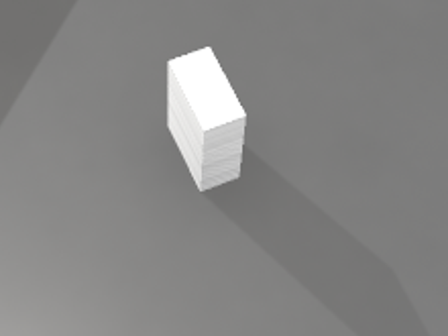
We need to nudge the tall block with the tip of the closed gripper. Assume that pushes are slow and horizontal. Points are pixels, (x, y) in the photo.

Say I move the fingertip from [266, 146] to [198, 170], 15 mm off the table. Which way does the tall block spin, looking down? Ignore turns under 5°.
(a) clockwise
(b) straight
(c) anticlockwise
a

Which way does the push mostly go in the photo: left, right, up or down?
left
